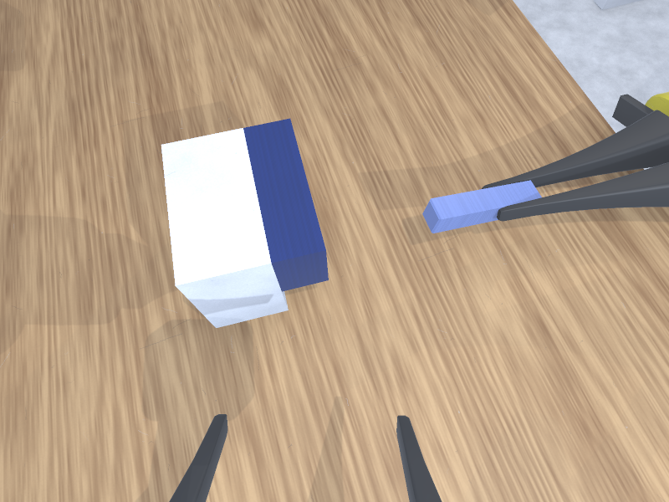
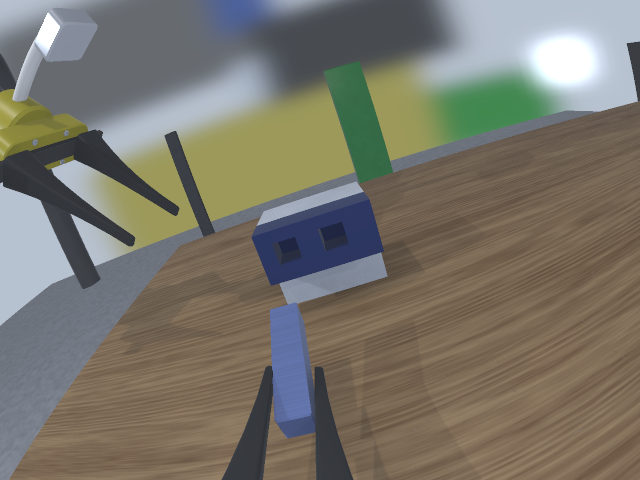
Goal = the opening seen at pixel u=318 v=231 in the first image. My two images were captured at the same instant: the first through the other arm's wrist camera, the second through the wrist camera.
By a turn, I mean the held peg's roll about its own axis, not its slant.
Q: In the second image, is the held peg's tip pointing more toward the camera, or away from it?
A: Away

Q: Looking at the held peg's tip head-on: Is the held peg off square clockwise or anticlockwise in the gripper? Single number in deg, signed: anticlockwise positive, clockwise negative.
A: -16

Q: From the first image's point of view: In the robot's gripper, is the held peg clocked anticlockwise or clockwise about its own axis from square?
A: Clockwise

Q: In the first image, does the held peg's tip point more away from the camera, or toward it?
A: Toward
